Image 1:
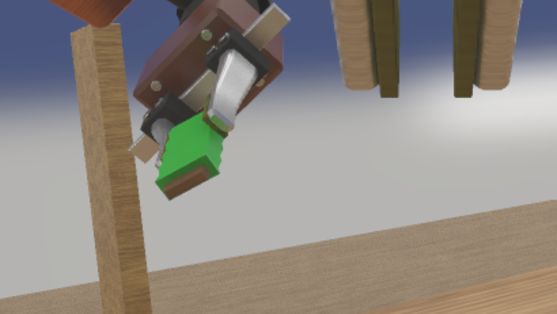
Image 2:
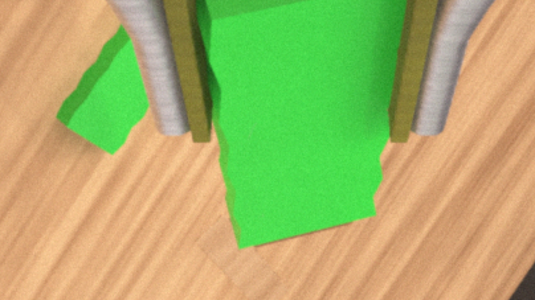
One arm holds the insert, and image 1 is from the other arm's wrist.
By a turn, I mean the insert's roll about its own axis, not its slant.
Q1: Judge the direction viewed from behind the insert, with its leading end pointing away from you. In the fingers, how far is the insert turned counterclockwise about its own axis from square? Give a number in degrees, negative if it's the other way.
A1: +16
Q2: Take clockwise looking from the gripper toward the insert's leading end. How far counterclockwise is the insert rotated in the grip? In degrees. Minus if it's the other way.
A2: +16
